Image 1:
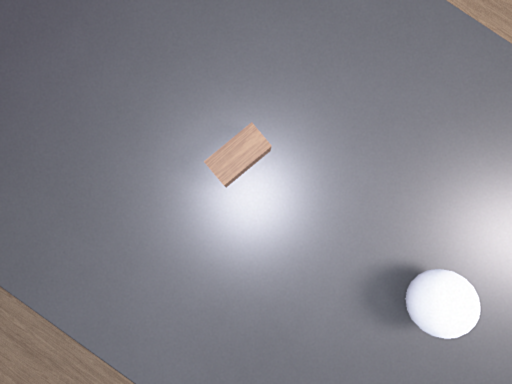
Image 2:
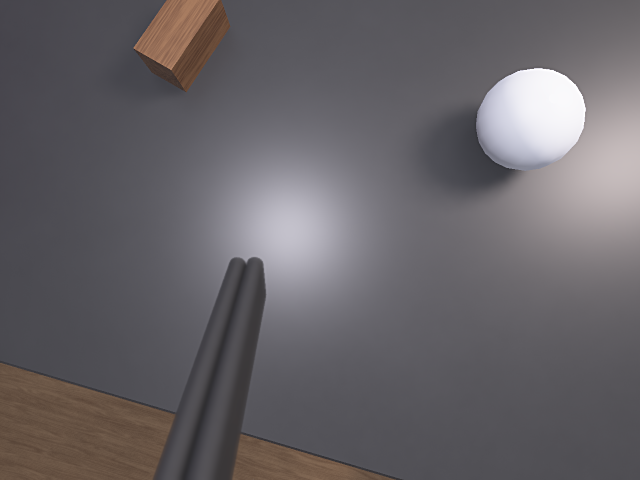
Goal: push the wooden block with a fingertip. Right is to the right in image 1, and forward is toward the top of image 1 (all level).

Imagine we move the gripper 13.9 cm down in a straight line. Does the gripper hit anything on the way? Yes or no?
No
